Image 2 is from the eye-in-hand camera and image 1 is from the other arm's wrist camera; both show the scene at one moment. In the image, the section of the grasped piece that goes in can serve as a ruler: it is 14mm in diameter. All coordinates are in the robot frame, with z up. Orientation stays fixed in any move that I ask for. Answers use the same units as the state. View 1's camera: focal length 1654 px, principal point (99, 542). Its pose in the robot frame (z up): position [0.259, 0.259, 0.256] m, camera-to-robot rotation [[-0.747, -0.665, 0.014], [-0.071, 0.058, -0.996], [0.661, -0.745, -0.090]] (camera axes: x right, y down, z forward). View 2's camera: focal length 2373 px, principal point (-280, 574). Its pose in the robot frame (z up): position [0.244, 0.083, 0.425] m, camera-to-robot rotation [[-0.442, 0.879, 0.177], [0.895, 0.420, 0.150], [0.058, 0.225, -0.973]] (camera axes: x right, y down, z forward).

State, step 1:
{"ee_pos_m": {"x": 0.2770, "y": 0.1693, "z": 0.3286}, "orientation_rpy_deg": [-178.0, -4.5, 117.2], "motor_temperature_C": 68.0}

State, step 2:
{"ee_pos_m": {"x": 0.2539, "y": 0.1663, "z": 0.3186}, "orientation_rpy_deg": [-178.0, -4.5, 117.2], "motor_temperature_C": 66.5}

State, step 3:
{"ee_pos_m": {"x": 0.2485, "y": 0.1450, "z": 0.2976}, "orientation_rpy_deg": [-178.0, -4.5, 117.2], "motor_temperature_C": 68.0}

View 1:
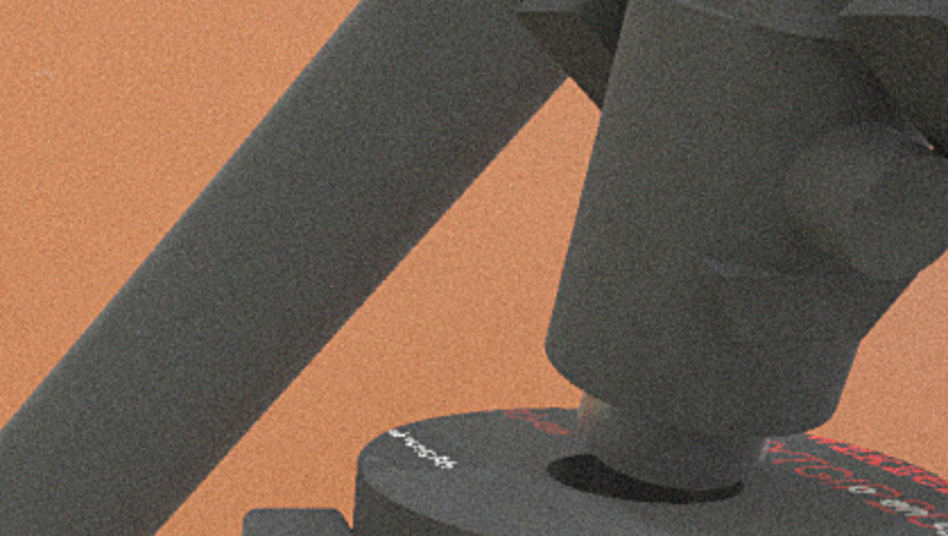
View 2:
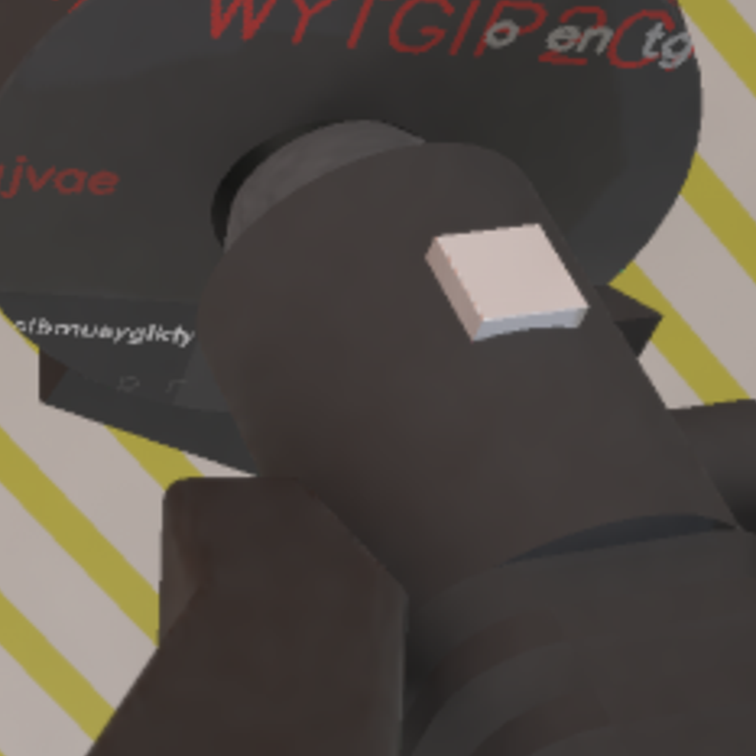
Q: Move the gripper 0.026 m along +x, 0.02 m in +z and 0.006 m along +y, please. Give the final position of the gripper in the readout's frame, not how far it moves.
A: {"x": 0.2745, "y": 0.1510, "z": 0.3176}
